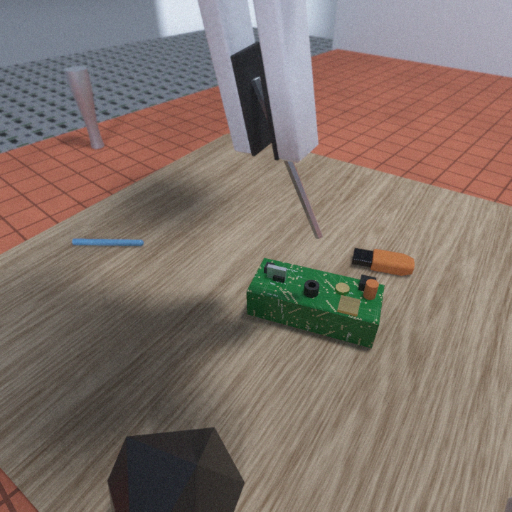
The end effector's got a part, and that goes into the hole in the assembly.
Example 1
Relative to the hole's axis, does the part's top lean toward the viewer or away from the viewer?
Away
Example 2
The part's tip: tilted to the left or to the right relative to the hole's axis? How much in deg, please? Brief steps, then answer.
Tip at (319, 236)
50 mm back along its center line: (278, 135)
If it were straight, that would be at (333, 129)
The difference has a component of 54.6 px to the left
At about 2.61 px/mm, that's 54.6 / 2.61 = 20.9 mm
Its top leans asin(20.9 / 50) = 25° that way, so its tip points to the right
=> Right, 25 degrees
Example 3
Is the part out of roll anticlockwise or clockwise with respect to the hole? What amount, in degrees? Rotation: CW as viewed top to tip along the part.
Unclear from this view: somewhere between 43 degrees clockwise and 2 degrees anticlockwise. I'd look again from closer, or from another side.
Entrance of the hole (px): (311, 284)
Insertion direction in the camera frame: [0.01, 0.77, 0.64]
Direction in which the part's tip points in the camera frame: [0.41, 0.78, 0.48]
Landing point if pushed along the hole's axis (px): (313, 285)
